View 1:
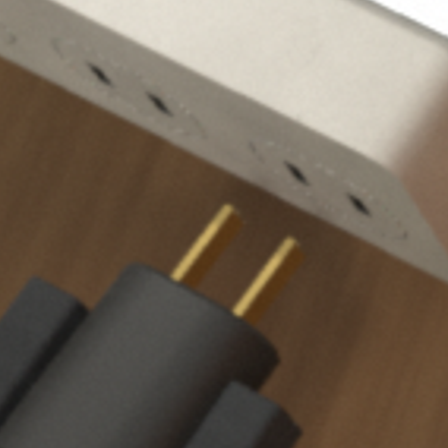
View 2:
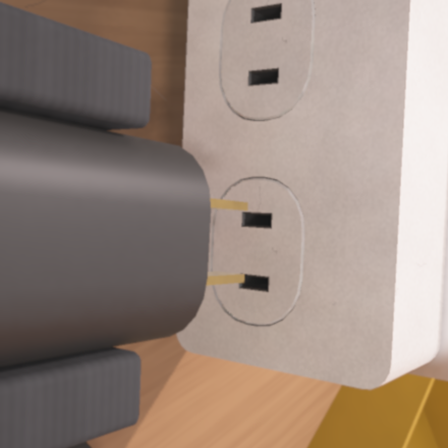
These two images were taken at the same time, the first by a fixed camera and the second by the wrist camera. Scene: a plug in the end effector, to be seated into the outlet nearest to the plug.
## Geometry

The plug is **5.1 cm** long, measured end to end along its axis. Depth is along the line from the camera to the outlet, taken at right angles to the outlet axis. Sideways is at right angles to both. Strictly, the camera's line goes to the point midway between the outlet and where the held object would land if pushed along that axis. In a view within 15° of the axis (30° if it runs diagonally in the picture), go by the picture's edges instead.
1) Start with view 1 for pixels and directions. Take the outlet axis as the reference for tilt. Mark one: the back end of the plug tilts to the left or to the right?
left
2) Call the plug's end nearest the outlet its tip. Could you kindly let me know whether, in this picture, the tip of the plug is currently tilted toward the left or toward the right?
The tip is tilted toward the right.
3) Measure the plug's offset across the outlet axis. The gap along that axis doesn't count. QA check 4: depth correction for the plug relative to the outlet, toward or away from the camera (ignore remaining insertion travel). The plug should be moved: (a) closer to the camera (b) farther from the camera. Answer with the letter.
b
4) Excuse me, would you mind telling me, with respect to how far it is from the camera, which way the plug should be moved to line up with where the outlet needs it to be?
Farther from the camera
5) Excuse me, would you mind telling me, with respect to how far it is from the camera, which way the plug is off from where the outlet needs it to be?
Too near the camera
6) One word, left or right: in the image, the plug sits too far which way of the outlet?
left
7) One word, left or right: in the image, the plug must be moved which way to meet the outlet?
right
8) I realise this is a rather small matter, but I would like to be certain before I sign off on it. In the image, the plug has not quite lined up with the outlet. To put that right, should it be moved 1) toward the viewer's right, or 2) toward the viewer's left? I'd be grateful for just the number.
1
